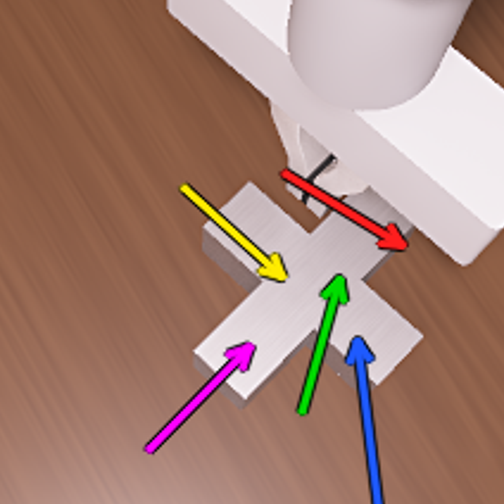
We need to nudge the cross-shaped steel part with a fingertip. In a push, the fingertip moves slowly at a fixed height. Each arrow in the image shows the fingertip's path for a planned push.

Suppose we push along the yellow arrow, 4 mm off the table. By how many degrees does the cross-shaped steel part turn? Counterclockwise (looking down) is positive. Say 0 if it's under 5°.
0
